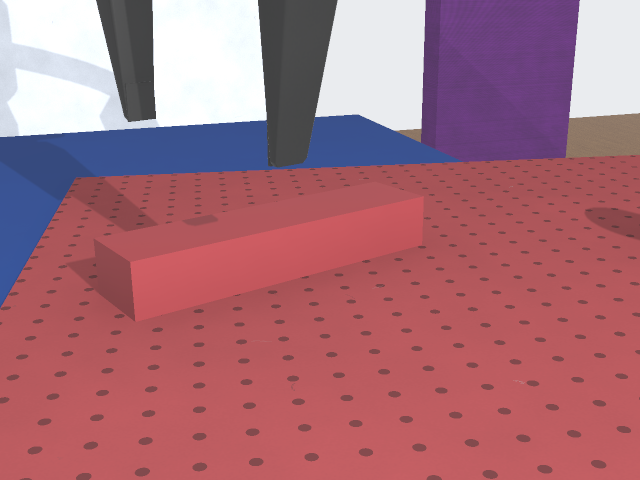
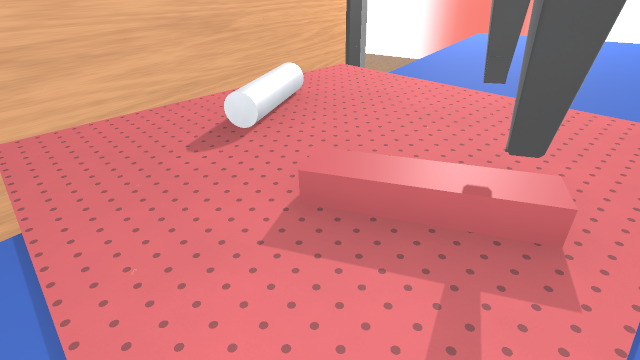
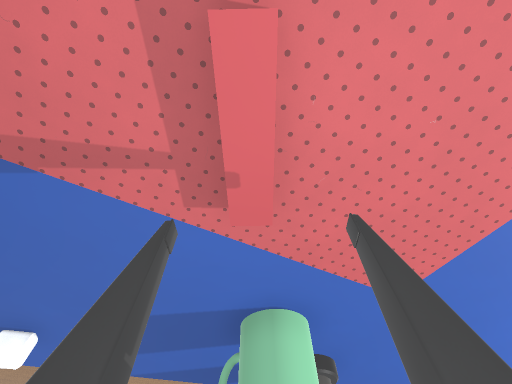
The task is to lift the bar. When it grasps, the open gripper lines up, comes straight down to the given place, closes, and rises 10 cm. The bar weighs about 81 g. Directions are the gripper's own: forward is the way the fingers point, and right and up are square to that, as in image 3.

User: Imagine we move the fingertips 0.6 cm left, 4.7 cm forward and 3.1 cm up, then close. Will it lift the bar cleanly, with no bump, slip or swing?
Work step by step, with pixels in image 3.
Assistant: Open fingertips: (174, 140) and (323, 134)
Their height above the table: 1.0 cm
Way in: clear.
The fingers overlap it by 1.2 cm from their tips.
Width at the pads: 3.1 cm
Once gripped, the pads press on it head-on.
Weight: about 81 g
Center of mass: (248, 137), 0.1 cm horizontally from the middle of where it's gripped
The pads can hold that.
Answer: Yes.

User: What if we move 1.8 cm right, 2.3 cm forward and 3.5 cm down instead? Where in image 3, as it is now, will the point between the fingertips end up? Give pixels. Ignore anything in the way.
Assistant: (287, 237)

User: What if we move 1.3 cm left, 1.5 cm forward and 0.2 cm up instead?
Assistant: (239, 205)

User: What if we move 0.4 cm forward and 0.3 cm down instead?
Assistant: (261, 222)

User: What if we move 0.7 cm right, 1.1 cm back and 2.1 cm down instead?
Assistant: (274, 263)

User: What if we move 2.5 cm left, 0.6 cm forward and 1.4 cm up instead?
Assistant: (214, 199)

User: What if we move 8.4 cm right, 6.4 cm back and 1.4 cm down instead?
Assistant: (490, 360)
